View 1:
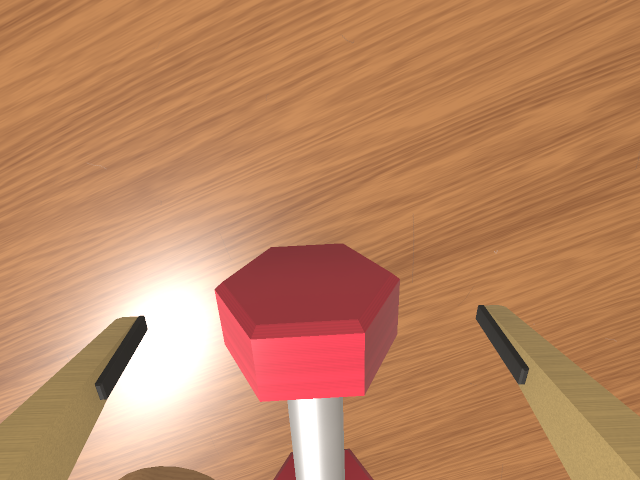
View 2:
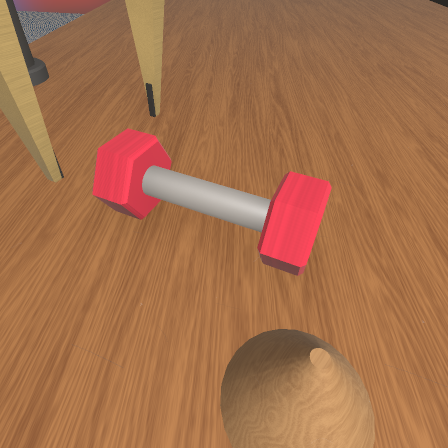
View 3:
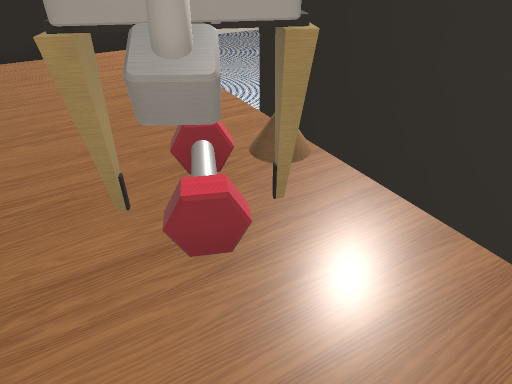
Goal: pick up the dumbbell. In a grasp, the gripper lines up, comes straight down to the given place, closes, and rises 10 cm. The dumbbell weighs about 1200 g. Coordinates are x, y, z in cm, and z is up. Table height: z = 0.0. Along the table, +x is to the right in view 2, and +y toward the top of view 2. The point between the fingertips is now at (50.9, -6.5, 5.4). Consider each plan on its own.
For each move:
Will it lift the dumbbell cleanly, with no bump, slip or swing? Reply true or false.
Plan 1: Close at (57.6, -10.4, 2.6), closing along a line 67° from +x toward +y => true
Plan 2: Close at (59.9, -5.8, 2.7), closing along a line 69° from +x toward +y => false
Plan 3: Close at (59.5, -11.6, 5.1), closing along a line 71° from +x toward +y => false
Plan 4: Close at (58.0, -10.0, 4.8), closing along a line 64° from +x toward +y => false
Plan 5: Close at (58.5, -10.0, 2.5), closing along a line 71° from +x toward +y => true
